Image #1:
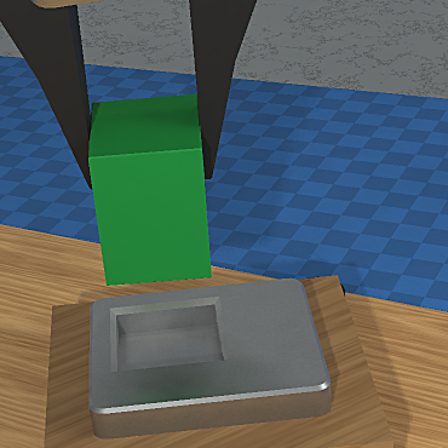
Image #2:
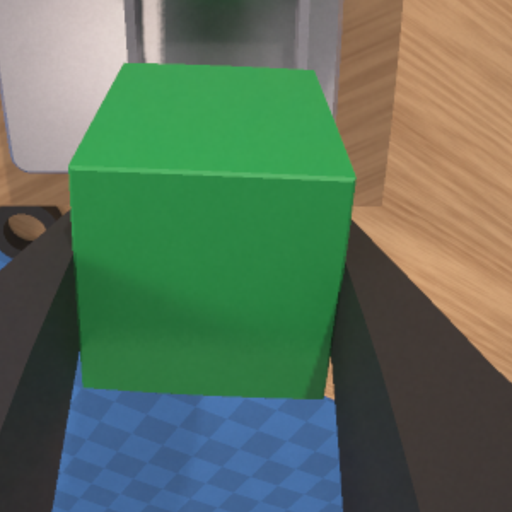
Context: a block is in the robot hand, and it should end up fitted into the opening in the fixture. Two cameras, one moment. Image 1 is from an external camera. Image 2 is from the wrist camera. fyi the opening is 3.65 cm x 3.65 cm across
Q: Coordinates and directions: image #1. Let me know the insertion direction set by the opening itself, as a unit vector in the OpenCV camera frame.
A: [0.10, 0.85, 0.52]
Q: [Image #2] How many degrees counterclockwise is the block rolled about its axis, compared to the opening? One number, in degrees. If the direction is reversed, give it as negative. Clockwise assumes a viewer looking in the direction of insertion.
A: -2
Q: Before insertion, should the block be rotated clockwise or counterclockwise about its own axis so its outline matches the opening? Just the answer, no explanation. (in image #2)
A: Counterclockwise
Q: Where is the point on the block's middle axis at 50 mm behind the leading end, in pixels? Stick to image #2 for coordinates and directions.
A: [207, 294]
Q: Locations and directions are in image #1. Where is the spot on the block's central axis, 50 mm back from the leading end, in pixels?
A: [144, 125]
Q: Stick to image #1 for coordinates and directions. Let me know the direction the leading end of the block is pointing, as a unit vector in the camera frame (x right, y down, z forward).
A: [0.09, 0.79, 0.61]
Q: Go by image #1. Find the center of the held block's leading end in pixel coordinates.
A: [158, 251]
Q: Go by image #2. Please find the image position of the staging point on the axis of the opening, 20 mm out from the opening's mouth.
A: [216, 99]
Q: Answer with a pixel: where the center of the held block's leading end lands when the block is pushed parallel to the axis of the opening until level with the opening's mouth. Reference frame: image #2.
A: [217, 93]
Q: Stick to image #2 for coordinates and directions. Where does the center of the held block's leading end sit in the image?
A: [215, 153]
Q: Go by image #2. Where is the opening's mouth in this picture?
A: [217, 63]
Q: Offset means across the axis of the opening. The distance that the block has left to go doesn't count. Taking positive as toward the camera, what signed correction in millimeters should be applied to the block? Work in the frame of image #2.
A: +7.5 mm
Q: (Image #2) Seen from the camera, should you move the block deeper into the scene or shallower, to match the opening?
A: Shallower
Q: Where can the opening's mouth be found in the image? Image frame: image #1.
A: [167, 332]
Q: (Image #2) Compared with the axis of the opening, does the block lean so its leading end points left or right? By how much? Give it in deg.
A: Right, 1°
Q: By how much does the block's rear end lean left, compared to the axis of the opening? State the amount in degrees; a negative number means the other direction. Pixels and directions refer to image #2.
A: 1
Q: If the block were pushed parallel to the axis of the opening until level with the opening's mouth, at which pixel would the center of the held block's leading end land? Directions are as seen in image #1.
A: [166, 321]
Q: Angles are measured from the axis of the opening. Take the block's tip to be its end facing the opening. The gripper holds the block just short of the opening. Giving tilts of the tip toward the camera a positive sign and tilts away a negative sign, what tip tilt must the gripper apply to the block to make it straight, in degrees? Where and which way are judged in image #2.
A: +6°
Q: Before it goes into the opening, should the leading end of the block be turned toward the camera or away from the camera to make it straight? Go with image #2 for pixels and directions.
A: toward
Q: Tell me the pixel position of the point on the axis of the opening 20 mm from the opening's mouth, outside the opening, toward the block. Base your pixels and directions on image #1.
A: [161, 284]
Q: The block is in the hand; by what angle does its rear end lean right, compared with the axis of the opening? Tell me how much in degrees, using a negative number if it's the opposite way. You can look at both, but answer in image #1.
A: 0
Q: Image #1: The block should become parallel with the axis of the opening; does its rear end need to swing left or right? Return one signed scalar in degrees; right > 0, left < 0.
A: 0
